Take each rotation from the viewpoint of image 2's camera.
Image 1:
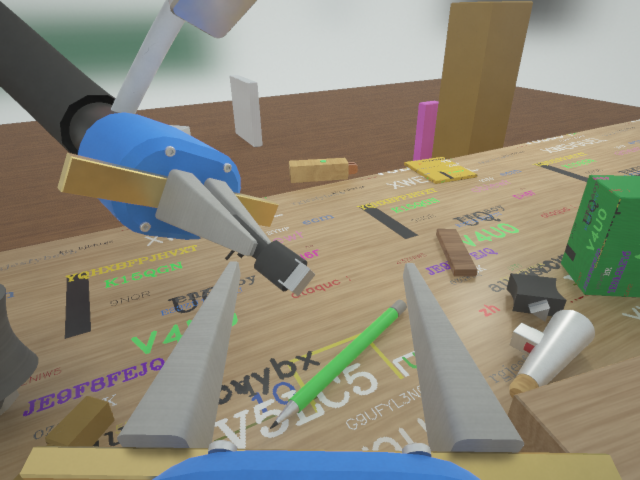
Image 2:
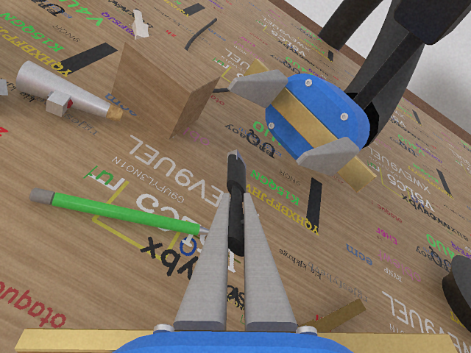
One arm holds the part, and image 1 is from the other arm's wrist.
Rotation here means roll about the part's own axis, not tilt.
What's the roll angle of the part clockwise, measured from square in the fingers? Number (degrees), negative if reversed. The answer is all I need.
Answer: -25
